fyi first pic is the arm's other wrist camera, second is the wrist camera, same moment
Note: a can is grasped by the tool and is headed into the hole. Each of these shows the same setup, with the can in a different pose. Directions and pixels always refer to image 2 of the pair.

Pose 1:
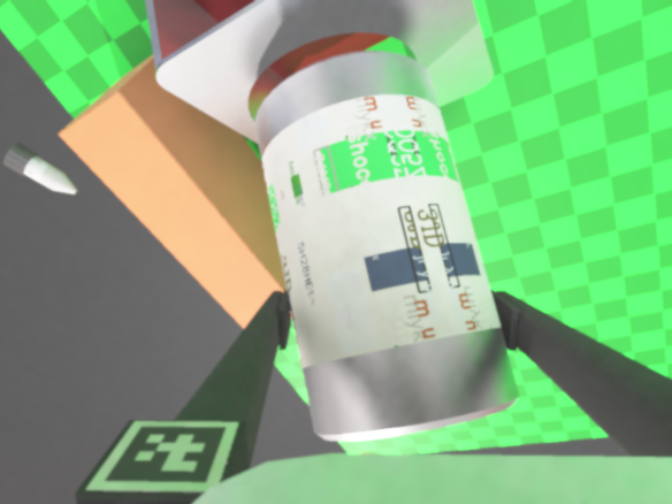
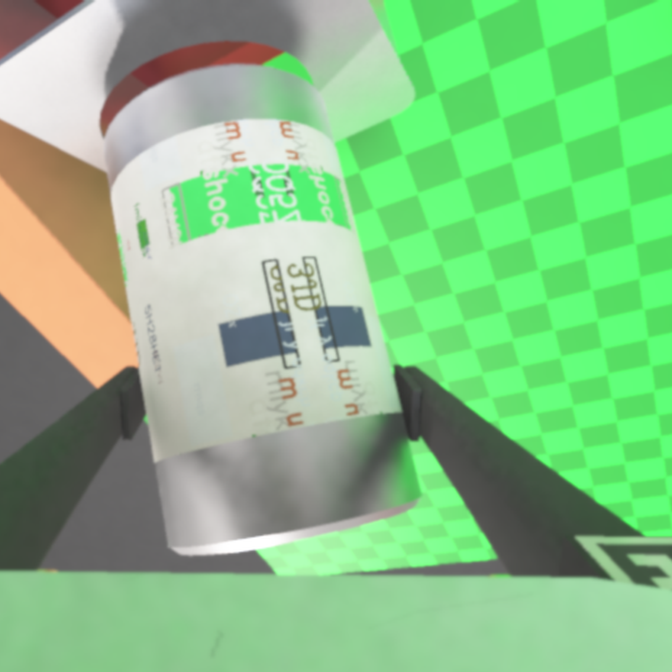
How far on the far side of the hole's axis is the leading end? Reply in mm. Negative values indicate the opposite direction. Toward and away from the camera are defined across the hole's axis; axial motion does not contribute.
-8.6

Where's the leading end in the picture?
(215, 134)

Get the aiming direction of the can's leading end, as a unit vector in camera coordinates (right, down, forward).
[-0.19, -0.96, 0.20]

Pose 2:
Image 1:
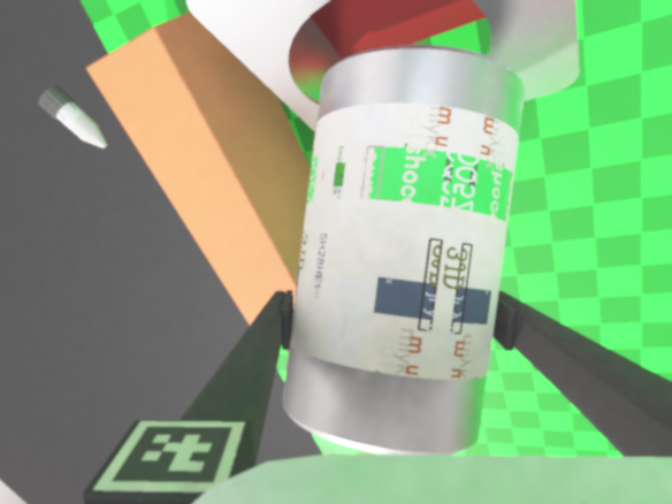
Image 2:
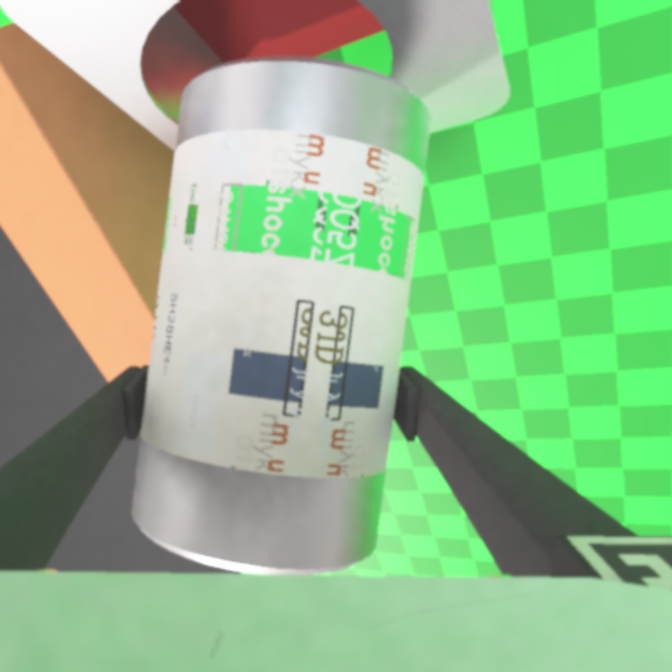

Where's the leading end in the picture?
(305, 110)

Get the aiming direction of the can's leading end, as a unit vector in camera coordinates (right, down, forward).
[0.12, -0.99, -0.02]

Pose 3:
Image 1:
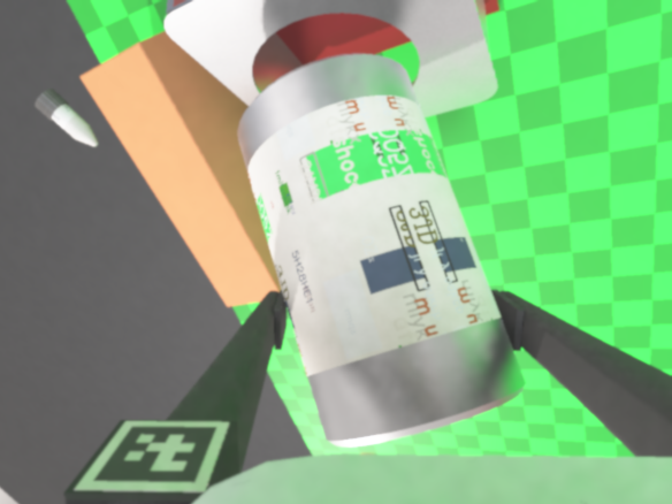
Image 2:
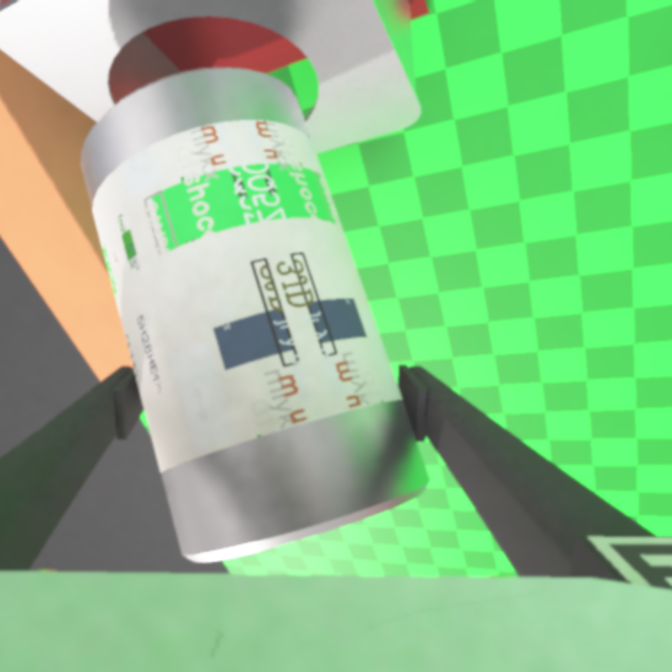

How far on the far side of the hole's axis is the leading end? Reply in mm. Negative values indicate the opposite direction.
-10.7

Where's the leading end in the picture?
(191, 140)

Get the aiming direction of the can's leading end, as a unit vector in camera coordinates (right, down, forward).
[-0.28, -0.94, 0.20]

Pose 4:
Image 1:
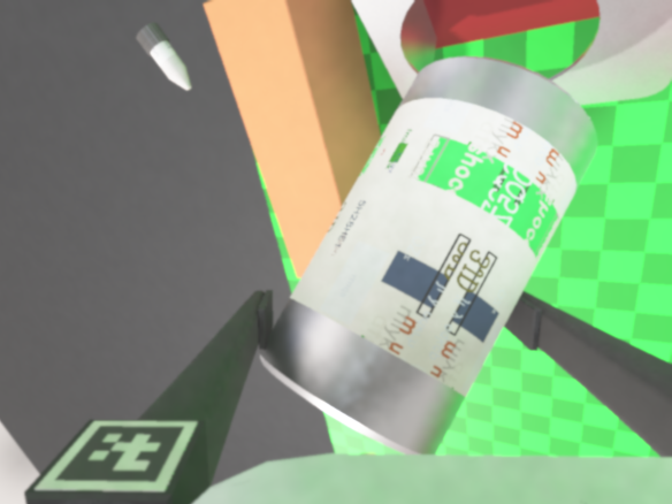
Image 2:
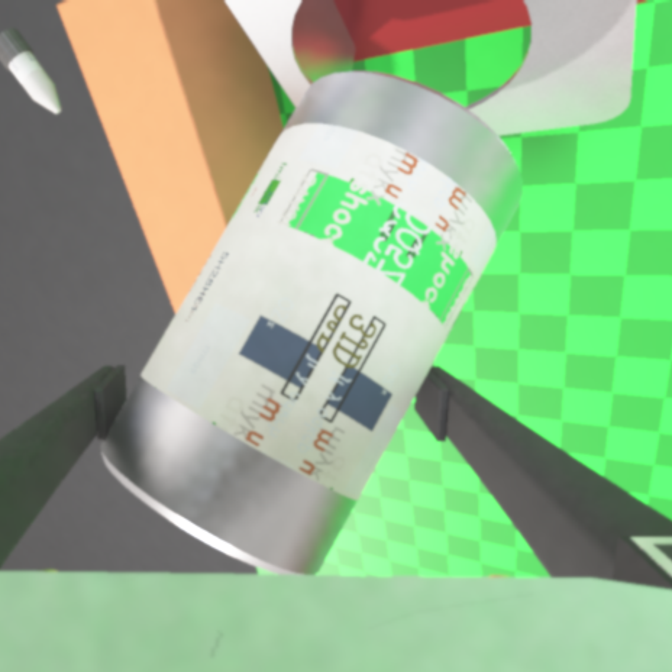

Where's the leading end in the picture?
(409, 149)

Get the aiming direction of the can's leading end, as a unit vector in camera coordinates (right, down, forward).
[0.49, -0.87, 0.07]

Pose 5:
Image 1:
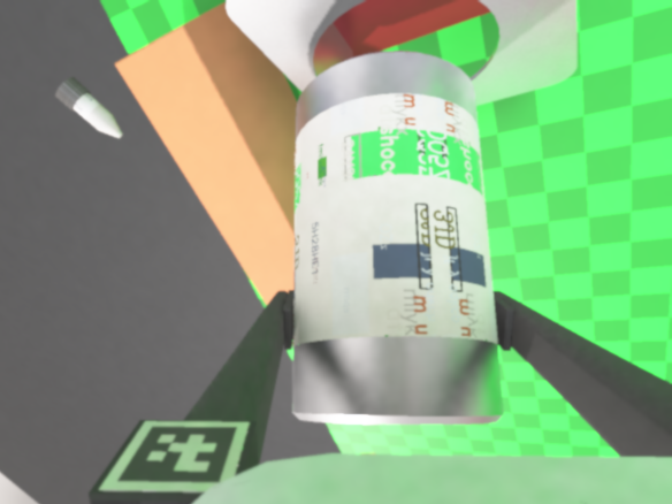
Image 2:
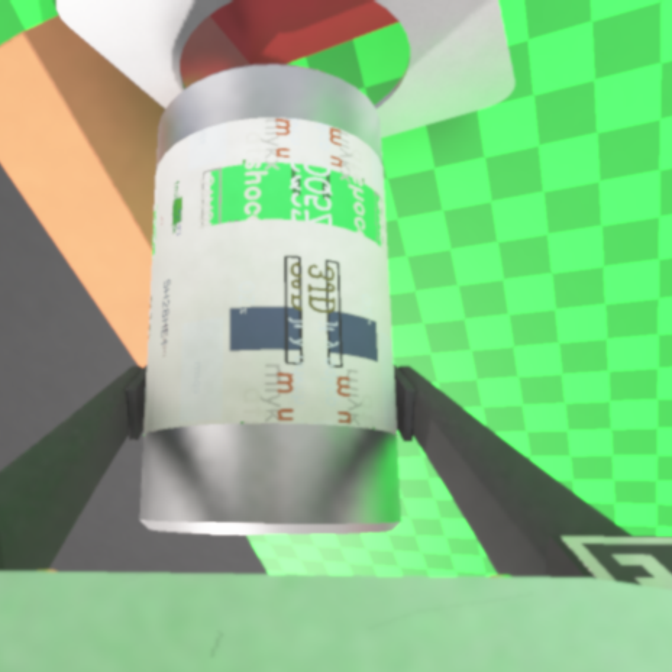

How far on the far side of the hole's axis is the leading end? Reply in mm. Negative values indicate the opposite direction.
4.6

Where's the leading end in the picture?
(268, 134)

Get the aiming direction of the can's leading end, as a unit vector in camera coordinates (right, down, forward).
[0.01, -0.97, 0.25]

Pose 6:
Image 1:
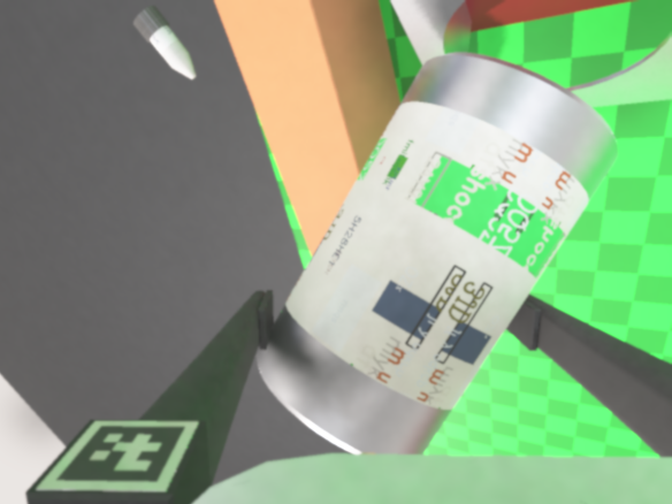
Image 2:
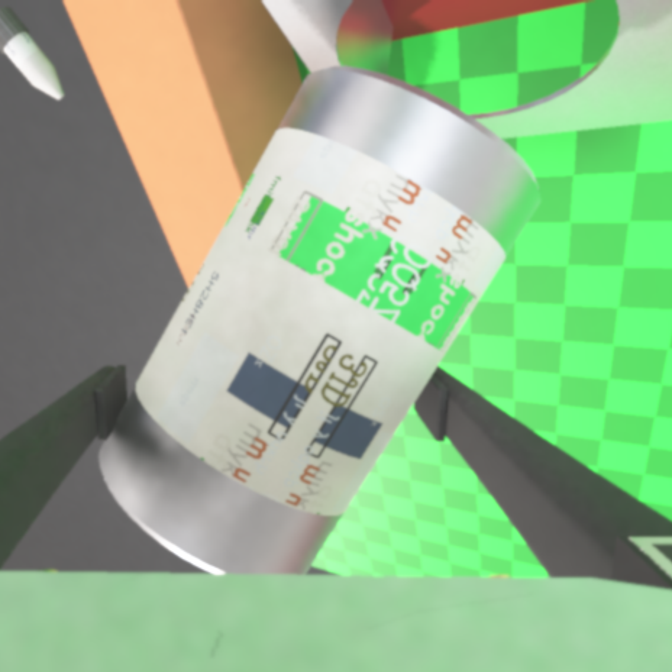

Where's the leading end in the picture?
(421, 139)

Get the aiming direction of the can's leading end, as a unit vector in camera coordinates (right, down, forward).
[0.50, -0.86, -0.14]
